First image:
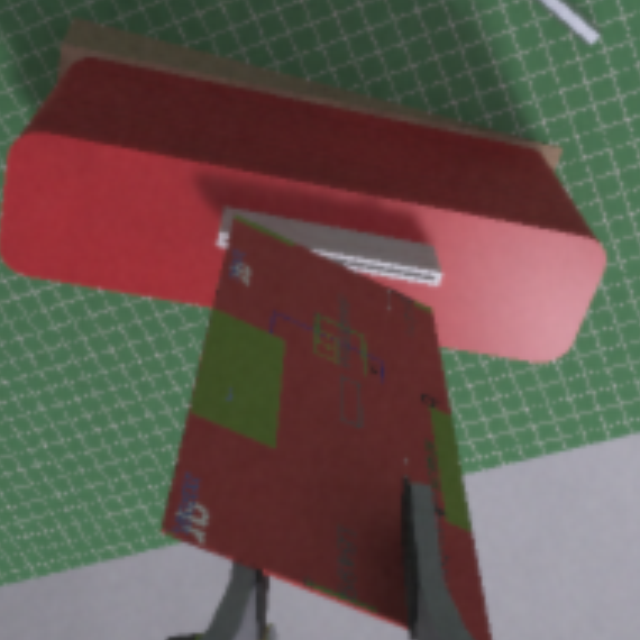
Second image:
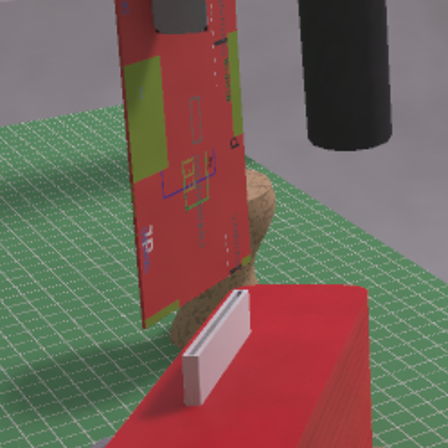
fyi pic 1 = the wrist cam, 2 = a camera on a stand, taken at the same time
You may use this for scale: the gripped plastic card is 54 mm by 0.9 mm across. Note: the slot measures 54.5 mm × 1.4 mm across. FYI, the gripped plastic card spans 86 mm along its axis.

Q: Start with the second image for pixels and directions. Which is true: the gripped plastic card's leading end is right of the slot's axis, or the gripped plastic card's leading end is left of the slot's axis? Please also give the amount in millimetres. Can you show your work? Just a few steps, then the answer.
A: Tip at [200, 293], slot at [217, 320]
Gap along the axis ≈ 7.4 mm
Pushed straight in, it lands at [202, 320]
Its miss has a component of 15.5 px left
Scale that way ≈ 3.99 px/mm
Offset = 15.5 / 3.99 = 3.9 mm
So: 3.9 mm left
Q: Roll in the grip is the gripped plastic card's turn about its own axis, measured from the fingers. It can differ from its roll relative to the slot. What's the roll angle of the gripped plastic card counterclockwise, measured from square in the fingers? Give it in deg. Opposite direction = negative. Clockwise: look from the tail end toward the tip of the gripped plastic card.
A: -29
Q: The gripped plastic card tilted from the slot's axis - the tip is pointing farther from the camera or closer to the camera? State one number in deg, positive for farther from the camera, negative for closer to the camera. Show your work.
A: If it were straight, the gripped plastic card would be seen about 74° from end-on
It's seen about 71° from end-on
Its tail end leans 74 - 71 = 3° closer to the camera, so its tip points farther from the camera
So: 3
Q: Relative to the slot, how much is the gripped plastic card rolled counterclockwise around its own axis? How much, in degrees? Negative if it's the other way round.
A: -16
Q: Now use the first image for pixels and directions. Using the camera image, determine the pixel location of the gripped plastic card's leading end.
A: [335, 263]
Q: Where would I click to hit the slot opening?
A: [331, 259]
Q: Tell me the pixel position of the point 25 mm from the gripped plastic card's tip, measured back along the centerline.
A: [335, 328]
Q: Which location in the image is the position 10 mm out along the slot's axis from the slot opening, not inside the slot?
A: [333, 283]
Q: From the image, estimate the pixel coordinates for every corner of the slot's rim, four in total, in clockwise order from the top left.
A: [227, 238], [432, 275], [431, 280], [226, 243]
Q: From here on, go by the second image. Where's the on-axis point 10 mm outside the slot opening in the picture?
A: [215, 283]
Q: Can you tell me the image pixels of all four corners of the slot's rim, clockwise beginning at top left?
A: [237, 291], [242, 291], [195, 353], [189, 353]
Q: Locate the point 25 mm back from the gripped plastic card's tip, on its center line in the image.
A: [193, 200]
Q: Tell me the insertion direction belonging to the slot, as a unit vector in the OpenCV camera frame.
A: [-0.01, 0.97, 0.24]
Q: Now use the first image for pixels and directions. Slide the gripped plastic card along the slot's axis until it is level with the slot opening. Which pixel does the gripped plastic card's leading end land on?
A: [334, 246]
